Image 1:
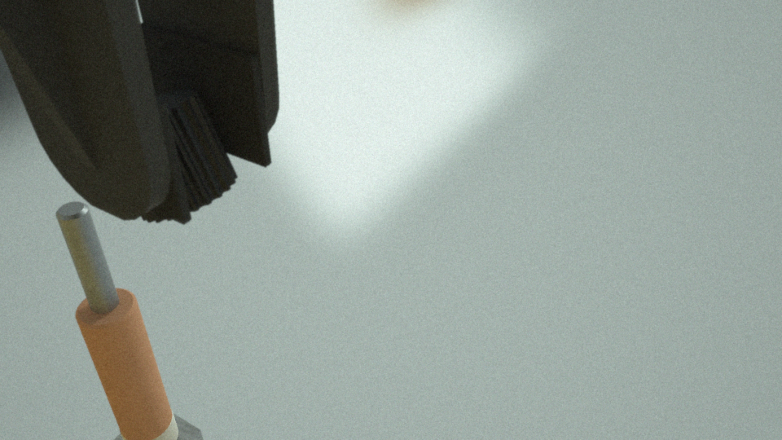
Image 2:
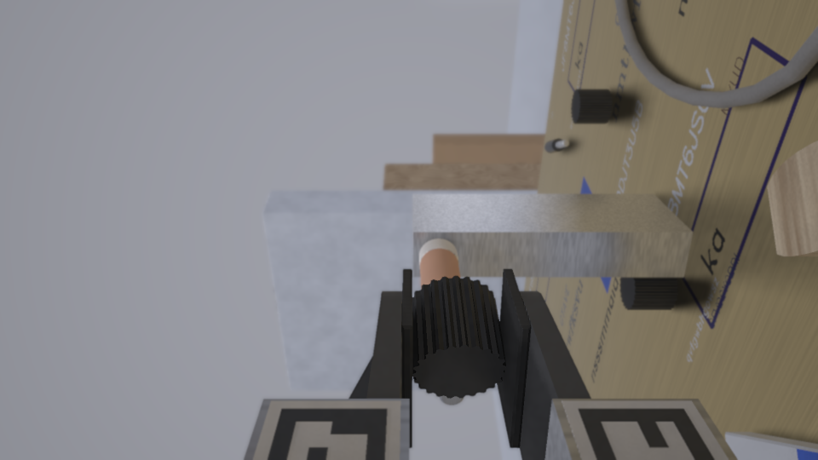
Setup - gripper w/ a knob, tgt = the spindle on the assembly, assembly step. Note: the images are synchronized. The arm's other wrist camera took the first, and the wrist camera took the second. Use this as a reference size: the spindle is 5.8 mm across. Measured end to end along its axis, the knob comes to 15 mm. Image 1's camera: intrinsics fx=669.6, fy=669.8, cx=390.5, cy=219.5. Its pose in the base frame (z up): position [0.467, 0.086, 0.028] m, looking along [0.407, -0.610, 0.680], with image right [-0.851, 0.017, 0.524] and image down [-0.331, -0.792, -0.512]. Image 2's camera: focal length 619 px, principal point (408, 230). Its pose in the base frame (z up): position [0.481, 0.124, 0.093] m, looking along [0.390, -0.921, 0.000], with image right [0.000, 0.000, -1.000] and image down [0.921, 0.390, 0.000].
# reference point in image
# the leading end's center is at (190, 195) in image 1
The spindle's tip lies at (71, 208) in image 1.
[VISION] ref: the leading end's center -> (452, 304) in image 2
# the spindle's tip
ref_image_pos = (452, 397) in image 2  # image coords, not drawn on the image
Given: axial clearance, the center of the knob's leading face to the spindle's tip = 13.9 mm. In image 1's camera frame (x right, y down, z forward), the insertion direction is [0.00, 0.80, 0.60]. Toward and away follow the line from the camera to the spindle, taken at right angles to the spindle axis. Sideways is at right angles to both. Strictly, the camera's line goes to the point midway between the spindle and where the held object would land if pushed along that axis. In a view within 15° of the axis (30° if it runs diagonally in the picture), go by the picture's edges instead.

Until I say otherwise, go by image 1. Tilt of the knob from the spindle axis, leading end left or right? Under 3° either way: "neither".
Right

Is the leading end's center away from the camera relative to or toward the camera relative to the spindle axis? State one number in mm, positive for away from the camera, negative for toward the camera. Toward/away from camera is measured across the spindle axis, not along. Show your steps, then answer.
Image 1: leading end at (190, 195), spindle at (71, 208)
Image 2: leading end at (452, 304), spindle at (452, 397)
Let g be the gap along the axis, d the offset away from image 1's camera, and s the offset to the right in image 1
s ≈ 19.0 mm
In image 1 it looks -3.1 mm out along the axis: 0.85 g + 0.53 d - 0.04 s = -3.1
In image 2 it looks 1.7 mm across the axis (right is positive): -0.62 d - 0.78 s = 1.7
Solving: g = 13.9 mm, d = -26.6 mm
Answer: -26.6

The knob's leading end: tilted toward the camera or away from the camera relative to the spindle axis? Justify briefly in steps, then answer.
If it were straight, the knob would be seen about 57° from end-on
It's seen about 72° from end-on
Its back end leans 72 - 57 = 15° away from the camera, so its leading end points toward the camera
Answer: Toward

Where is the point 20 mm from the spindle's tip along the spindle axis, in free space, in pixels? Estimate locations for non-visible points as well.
(37, 113)

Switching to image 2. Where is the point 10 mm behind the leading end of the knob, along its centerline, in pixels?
(457, 349)

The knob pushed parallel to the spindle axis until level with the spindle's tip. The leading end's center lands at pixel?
(447, 269)

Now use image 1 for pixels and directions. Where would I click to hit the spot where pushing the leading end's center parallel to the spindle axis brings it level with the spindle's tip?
(204, 262)
